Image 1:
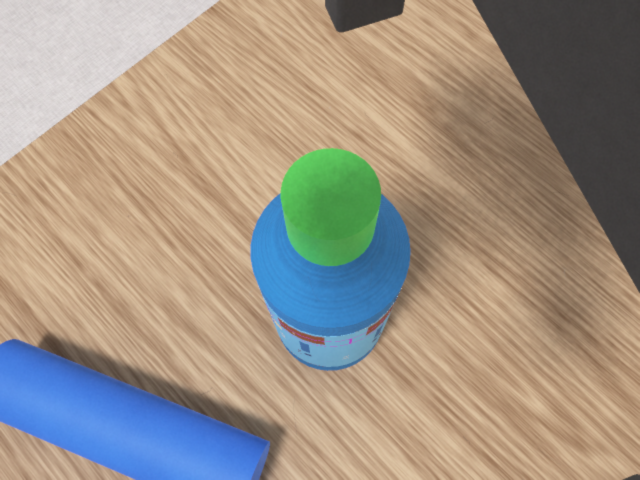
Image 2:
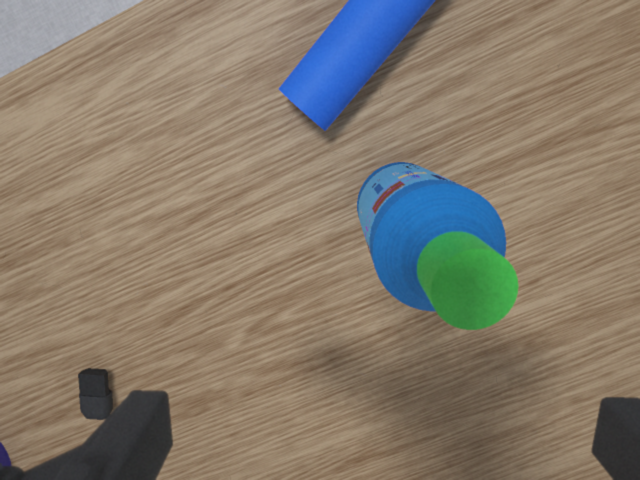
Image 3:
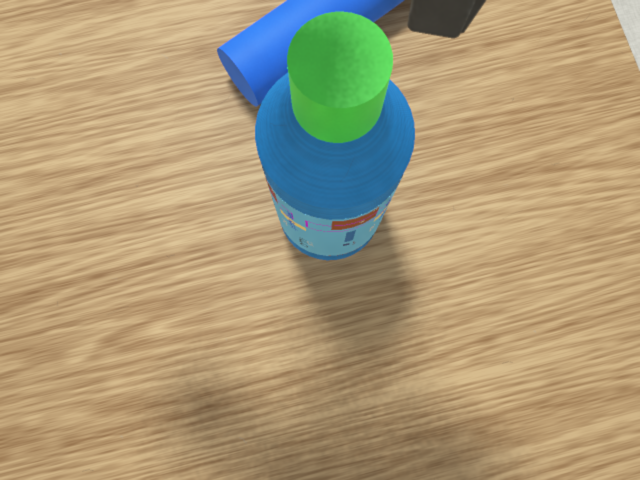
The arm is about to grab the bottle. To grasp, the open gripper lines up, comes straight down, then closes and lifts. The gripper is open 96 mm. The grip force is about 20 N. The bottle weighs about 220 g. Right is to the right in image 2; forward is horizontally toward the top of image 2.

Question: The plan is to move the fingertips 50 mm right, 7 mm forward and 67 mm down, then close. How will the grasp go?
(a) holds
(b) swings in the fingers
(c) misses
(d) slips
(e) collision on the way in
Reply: a

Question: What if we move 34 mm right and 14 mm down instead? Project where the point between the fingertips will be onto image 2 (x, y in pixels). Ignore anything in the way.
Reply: [507, 387]

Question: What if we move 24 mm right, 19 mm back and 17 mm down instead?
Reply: [457, 439]

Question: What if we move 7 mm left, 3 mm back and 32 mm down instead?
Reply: [346, 361]

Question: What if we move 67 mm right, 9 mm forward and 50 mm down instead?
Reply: [567, 300]

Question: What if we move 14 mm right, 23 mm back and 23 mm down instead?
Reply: [418, 439]

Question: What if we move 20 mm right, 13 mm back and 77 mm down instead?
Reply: [407, 323]
